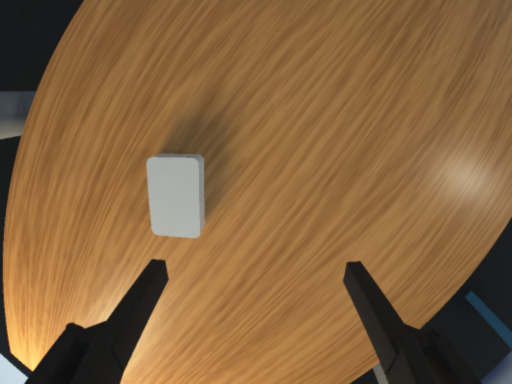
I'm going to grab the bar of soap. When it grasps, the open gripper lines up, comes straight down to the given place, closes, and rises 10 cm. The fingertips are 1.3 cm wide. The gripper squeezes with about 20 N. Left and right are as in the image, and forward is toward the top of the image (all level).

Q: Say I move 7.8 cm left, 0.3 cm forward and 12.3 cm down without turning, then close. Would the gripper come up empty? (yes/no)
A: no

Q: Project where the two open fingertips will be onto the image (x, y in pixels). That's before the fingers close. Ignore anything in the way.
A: [135, 196] and [225, 197]

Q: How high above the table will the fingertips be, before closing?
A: 1.7 cm
